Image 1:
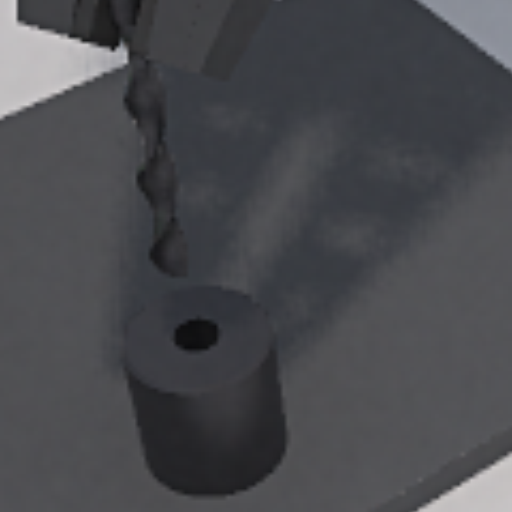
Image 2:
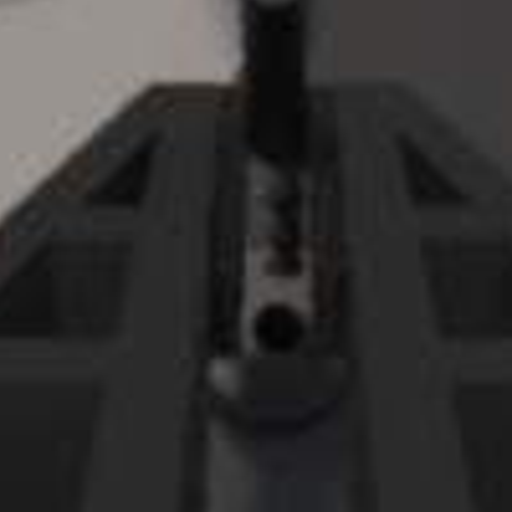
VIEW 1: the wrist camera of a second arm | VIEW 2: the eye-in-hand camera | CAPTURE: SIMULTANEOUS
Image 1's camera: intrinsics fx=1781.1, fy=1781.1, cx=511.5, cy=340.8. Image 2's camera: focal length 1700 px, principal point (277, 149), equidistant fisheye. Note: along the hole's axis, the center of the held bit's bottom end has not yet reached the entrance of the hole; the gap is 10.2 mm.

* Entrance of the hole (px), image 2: (277, 327)
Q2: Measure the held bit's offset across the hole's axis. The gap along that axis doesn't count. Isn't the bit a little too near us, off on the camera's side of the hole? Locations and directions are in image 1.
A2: Yes
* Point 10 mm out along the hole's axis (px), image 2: (283, 299)
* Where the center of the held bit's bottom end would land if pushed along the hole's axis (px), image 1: (186, 352)
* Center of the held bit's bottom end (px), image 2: (281, 268)
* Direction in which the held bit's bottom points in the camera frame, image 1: [-0.04, 0.67, 0.74]
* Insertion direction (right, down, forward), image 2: [-0.04, 0.31, 0.95]
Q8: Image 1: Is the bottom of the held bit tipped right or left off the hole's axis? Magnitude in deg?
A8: Left, 1°
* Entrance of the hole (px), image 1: (196, 335)
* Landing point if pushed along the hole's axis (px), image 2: (276, 299)
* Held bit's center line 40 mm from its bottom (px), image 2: (274, 52)
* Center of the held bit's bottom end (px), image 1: (170, 268)
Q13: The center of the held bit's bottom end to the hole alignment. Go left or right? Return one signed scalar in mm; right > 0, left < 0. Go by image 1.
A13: 1
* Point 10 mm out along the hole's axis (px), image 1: (182, 253)
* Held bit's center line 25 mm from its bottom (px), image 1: (135, 35)
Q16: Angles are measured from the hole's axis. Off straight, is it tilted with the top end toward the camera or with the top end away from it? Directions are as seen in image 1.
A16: Top toward
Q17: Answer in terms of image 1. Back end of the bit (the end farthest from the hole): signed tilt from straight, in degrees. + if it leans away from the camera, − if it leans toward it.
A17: -3°
